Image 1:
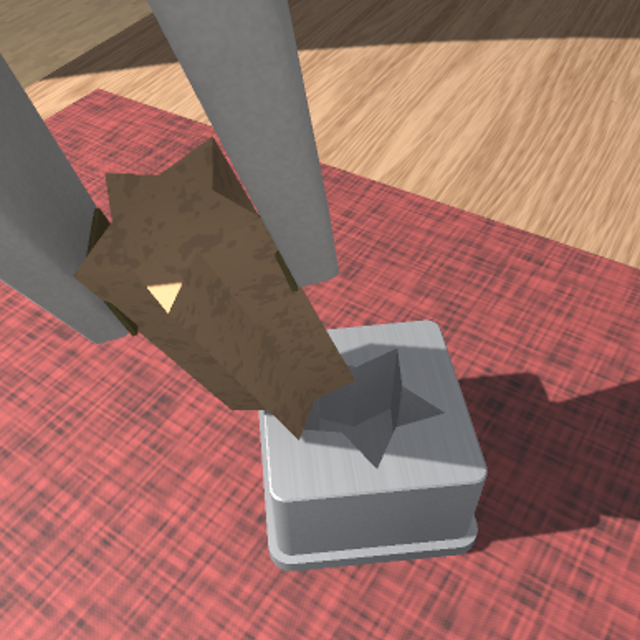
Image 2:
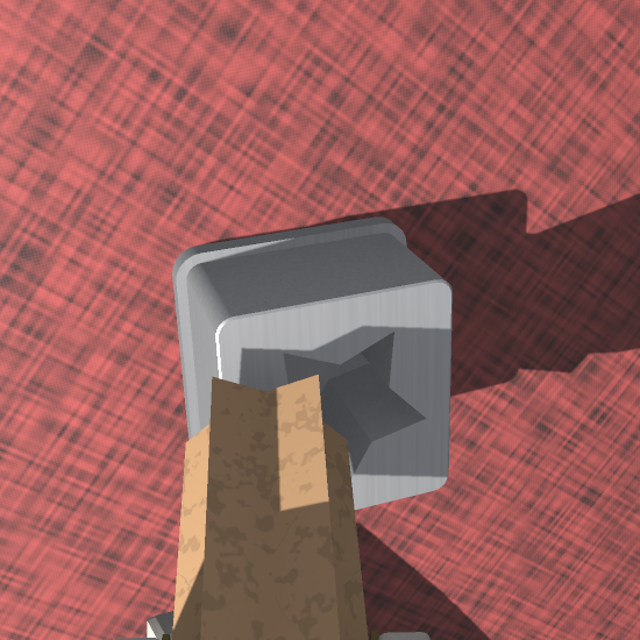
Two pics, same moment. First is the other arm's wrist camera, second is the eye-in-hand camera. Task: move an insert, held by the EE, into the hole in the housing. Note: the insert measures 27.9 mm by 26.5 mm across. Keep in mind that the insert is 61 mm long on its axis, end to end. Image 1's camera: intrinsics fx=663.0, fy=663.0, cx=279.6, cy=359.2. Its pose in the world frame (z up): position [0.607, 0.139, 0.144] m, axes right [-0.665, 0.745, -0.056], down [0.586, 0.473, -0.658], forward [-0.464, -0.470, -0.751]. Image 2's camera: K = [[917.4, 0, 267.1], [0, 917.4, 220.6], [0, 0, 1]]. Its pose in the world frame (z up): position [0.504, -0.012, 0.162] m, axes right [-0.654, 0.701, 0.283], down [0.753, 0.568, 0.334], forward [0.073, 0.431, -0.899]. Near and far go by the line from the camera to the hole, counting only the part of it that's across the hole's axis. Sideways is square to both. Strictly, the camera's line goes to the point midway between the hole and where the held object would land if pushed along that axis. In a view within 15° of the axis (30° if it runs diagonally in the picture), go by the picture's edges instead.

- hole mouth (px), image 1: (363, 400)
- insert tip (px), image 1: (289, 376)
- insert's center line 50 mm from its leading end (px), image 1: (194, 260)
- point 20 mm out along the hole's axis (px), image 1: (366, 338)
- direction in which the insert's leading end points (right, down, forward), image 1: [0.30, 0.37, 0.88]
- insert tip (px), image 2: (266, 423)
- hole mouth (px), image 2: (341, 411)
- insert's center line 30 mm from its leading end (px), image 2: (269, 586)
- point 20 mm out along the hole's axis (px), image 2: (385, 476)
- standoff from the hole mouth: 5 mm
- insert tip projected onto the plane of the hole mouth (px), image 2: (257, 408)
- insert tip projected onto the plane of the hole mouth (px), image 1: (290, 391)
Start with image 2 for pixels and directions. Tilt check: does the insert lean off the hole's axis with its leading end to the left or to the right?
right
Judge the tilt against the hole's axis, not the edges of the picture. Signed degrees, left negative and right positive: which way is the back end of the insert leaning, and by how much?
-21°
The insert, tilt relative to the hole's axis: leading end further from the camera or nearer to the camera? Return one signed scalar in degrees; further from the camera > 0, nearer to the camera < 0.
-9
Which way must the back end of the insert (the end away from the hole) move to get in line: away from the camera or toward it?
Toward it
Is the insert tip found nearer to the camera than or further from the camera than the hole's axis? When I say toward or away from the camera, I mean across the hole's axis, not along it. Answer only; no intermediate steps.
nearer
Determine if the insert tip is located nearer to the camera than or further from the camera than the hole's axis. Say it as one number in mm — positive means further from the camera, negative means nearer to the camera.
-10
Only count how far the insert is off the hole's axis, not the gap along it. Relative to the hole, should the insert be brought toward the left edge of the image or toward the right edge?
It should be brought toward the right edge.
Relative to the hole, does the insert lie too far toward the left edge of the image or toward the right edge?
It lies too far toward the left edge.
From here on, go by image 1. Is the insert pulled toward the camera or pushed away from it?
pushed
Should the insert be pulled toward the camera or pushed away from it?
pulled
